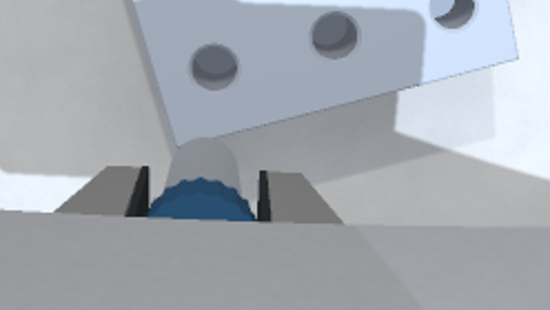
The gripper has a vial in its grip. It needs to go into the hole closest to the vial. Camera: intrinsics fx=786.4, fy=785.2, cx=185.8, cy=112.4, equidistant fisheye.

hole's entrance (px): [214, 69]
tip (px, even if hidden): [204, 169]
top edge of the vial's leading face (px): [204, 139]
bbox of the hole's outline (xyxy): [191, 47, 236, 91]
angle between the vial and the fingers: 10°
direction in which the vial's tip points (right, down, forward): [0.03, -0.14, 0.99]
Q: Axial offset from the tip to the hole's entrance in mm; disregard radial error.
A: Can't tell exactly when looking along the axis: roughly 84 to 109 mm. A look from the side would help.
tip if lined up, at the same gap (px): [203, 169]
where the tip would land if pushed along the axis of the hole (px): [214, 70]
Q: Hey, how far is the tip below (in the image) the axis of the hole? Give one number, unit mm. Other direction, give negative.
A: 0.2
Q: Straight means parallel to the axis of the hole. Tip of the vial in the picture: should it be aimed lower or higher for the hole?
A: higher
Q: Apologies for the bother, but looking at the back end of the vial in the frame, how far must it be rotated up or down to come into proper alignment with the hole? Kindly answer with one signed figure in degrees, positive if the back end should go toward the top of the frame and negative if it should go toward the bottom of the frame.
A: -8°
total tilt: 8°
